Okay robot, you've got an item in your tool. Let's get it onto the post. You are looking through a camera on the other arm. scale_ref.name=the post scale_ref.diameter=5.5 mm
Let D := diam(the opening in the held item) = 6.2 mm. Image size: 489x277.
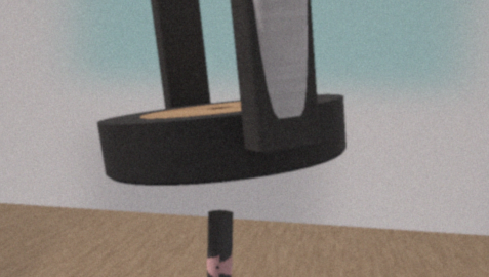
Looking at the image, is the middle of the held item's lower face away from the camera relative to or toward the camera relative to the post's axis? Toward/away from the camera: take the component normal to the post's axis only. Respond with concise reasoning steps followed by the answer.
Bottom at (226, 160), post at (220, 212)
Gap along the axis ≈ 10.2 mm
Pushed straight on, it lands at (224, 204)
Its miss has a component of 8.1 px away from the camera
Scale that way ≈ 0.97 px/mm
Offset = 8.1 / 0.97 = 8.4 mm
=> Away
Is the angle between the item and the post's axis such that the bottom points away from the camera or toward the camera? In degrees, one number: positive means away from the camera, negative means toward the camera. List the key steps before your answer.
If it were straight, the item would be seen about 83° from end-on
It's seen about 81° from end-on
Its rear end leans 83 - 81 = 2° toward the camera, so its bottom points away from the camera
=> 2
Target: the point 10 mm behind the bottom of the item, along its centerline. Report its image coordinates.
(221, 115)
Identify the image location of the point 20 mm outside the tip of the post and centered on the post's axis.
(222, 117)
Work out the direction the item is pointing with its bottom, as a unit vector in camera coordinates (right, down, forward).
[0.10, 0.96, 0.26]
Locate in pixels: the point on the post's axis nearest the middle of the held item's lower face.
(221, 165)
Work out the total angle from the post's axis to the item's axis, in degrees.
8 degrees
